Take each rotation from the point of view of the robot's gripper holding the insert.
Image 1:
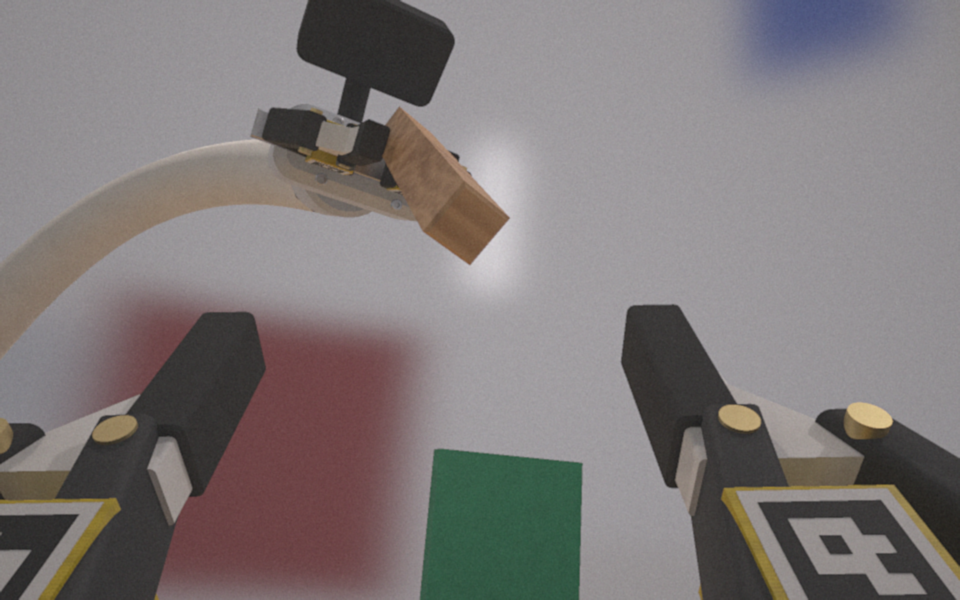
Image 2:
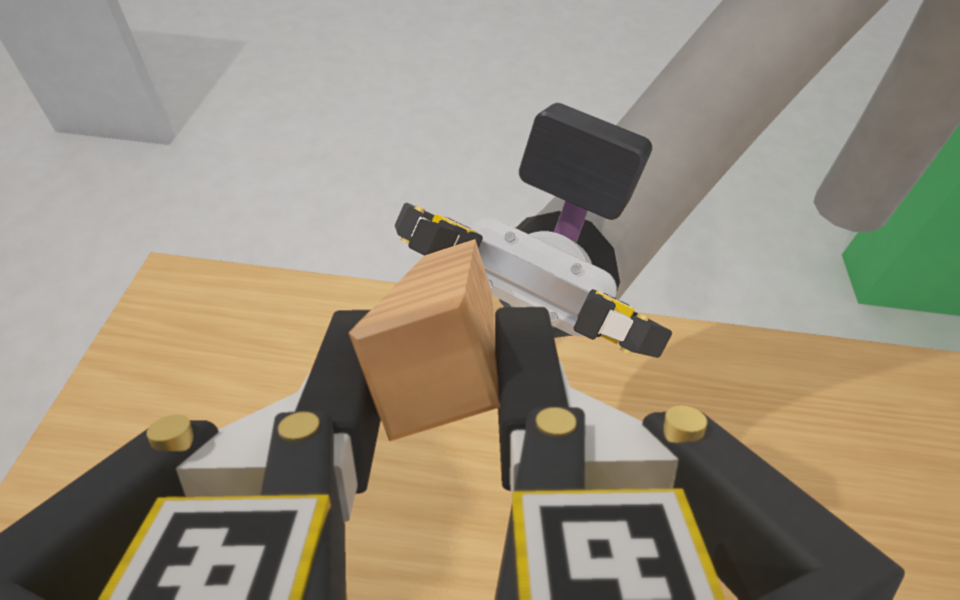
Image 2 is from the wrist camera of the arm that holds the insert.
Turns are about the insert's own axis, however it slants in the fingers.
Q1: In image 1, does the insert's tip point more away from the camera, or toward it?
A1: toward
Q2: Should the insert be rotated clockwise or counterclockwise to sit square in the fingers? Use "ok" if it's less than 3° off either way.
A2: clockwise
